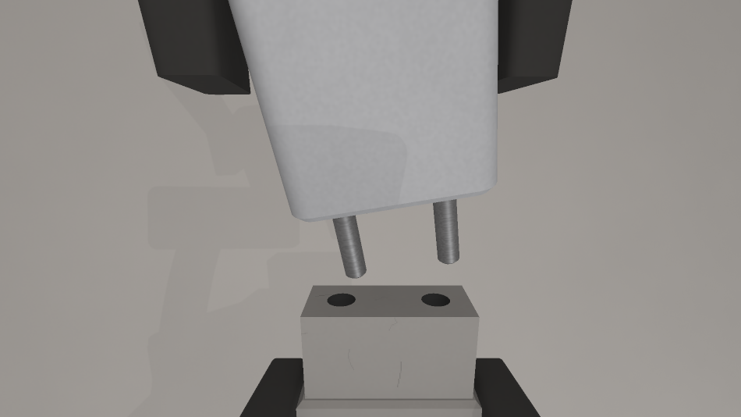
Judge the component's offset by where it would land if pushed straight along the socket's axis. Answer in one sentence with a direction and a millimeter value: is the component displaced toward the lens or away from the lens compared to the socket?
It is displaced 3 mm away from the lens.
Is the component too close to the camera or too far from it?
Too far
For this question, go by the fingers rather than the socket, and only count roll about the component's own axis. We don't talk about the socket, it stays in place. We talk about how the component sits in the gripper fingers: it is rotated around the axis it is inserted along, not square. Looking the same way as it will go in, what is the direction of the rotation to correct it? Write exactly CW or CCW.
CCW
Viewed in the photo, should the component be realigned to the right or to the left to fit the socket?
Left
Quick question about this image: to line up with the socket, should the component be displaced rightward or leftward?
It should be displaced leftward.
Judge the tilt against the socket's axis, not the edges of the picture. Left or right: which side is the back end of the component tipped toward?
Left
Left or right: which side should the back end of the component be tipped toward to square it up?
Right
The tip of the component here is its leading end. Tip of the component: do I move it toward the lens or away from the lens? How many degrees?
Toward the lens, 14°
